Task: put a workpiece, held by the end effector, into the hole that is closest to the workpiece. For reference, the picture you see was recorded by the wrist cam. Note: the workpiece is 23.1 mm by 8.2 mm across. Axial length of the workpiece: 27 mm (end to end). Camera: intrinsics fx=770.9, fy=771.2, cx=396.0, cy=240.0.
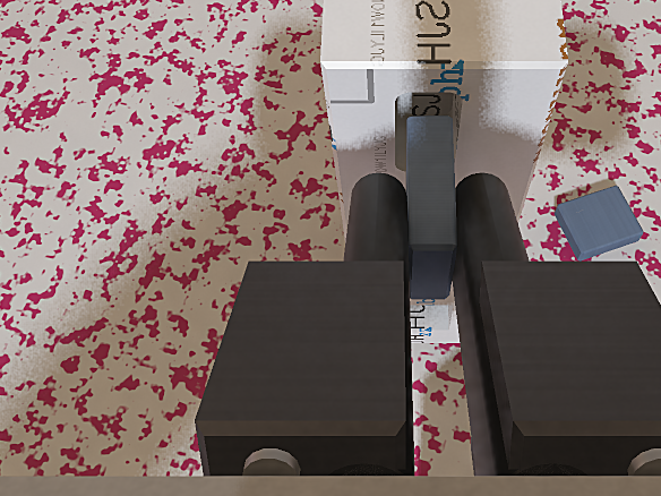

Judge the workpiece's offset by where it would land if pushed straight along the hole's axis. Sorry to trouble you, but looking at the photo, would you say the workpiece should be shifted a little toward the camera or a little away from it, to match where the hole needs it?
toward
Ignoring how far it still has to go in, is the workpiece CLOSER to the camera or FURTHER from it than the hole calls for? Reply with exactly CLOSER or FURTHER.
FURTHER
